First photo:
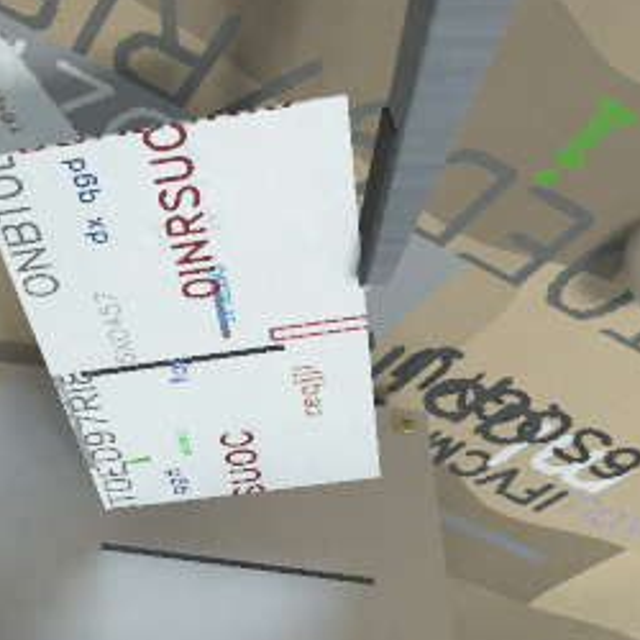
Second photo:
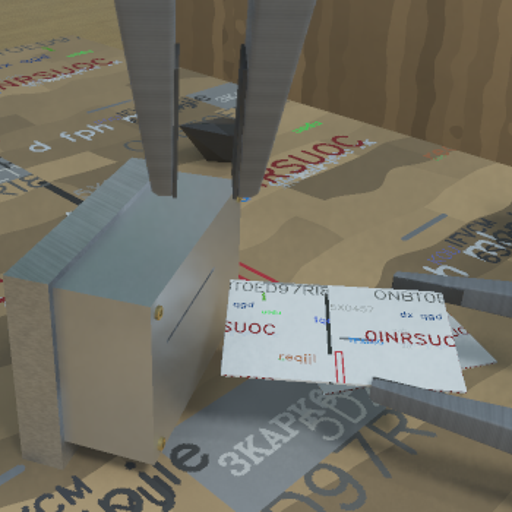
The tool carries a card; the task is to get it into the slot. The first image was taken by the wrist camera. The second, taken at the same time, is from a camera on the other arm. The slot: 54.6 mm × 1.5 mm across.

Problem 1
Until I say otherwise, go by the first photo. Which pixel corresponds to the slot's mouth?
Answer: (235, 563)
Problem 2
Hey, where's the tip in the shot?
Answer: (240, 492)
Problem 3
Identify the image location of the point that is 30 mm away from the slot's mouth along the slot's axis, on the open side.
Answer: (250, 475)
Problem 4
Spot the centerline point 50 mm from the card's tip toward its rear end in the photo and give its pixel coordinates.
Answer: (195, 311)
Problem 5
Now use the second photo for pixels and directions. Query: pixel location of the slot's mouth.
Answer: (192, 302)
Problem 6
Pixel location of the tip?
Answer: (225, 324)
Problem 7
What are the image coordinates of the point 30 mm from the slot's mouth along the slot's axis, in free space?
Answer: (267, 317)
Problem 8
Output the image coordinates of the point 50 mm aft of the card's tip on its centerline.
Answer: (356, 332)
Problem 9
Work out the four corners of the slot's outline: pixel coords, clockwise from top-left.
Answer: (213, 267), (213, 270), (167, 342), (167, 338)
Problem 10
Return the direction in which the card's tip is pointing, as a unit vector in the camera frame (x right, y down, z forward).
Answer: [-0.99, -0.04, 0.11]
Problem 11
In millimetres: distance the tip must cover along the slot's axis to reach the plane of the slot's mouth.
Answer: 13.6 mm
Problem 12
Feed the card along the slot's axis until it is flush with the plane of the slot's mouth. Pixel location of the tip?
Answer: (192, 317)
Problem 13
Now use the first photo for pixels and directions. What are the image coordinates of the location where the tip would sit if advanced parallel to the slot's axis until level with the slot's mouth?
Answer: (234, 529)
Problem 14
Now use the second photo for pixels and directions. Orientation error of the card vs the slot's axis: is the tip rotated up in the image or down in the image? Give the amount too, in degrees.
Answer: Down, 8°
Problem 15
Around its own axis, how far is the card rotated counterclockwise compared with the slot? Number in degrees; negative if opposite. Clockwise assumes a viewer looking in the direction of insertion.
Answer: 7
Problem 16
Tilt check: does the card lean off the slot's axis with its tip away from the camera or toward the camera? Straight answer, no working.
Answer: Toward
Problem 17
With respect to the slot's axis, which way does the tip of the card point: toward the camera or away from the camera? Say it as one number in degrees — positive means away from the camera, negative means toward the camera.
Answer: -11
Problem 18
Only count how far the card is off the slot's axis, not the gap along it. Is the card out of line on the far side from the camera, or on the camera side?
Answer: On the far side from the camera, 4.9 mm.
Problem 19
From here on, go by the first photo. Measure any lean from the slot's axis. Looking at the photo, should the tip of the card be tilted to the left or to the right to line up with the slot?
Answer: To the left.
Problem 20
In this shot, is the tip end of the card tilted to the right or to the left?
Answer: It's tilted to the right.
